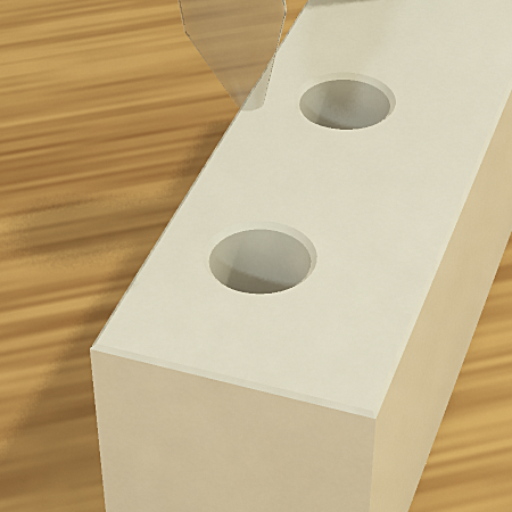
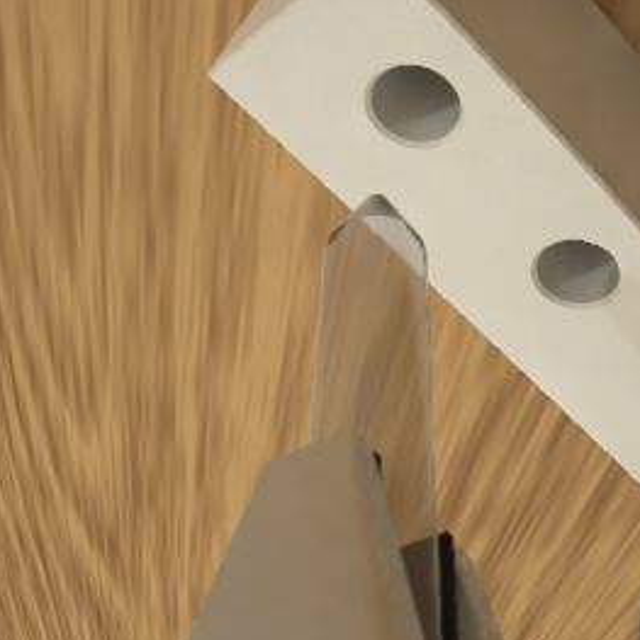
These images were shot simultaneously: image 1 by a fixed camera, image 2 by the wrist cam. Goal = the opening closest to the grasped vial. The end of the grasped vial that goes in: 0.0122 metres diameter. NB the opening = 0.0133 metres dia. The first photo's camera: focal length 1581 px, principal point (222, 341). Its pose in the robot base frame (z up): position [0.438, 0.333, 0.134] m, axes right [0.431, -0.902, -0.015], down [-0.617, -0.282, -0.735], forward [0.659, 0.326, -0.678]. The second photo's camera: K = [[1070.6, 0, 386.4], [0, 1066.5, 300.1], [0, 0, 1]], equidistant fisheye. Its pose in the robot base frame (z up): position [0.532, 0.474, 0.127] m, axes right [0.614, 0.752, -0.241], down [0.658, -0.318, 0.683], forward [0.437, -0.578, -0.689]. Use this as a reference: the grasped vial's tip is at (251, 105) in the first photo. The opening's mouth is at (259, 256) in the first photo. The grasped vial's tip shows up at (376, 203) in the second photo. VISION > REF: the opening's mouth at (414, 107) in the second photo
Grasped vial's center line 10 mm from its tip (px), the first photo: (236, 27)
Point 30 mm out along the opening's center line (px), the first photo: (260, 58)
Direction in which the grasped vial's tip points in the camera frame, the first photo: [0.18, 0.83, 0.52]
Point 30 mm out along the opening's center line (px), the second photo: (359, 242)
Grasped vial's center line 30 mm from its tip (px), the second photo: (372, 371)
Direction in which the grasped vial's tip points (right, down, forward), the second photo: [0.00, -0.65, 0.76]
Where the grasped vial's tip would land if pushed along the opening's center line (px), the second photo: (417, 102)
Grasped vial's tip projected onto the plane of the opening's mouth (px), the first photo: (251, 256)

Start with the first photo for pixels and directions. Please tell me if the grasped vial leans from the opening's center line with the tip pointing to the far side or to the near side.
Near side

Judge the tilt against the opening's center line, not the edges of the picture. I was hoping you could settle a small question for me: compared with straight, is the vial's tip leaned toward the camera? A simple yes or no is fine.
Yes

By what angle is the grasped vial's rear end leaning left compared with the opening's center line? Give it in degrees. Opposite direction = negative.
10

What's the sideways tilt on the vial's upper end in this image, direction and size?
Left, 10°

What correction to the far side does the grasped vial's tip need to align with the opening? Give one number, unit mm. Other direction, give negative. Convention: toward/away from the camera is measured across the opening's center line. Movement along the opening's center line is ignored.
0

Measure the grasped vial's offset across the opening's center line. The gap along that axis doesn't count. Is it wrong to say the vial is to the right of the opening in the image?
Yes
